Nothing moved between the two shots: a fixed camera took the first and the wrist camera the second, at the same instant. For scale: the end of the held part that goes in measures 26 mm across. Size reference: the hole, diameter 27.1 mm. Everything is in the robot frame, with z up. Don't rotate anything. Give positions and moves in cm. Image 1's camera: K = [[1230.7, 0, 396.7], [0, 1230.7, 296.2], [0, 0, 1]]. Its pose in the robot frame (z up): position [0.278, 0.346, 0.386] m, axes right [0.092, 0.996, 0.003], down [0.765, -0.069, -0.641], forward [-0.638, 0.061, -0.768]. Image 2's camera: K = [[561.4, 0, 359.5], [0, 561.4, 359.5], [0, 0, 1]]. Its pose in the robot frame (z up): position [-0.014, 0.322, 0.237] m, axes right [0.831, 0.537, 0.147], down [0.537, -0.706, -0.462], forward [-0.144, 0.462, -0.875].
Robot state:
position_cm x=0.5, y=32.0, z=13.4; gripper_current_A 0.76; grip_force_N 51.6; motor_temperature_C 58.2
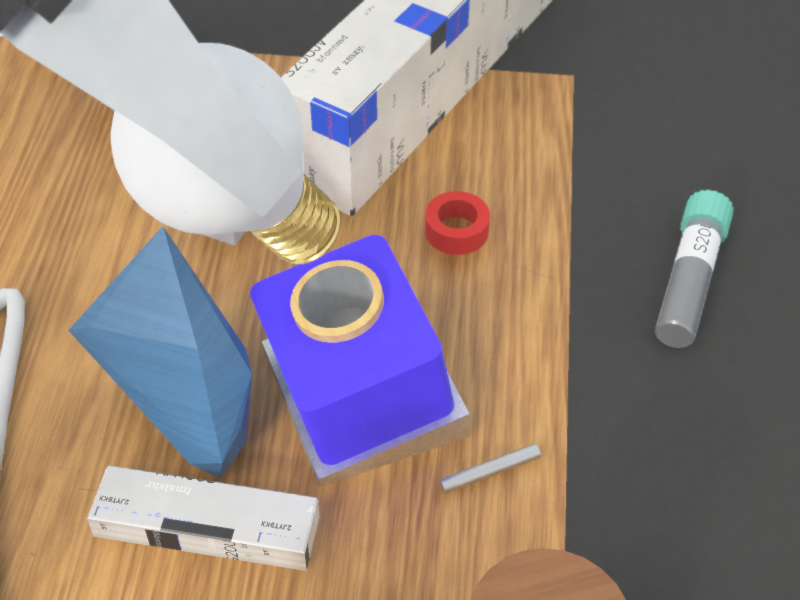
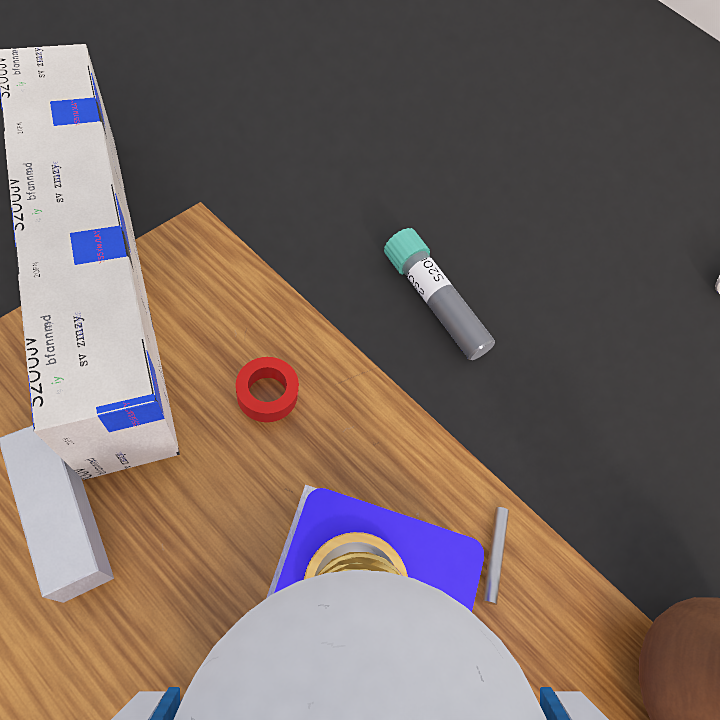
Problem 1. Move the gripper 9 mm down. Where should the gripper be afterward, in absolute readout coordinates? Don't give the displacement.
x=0.5, y=32.0, z=12.5
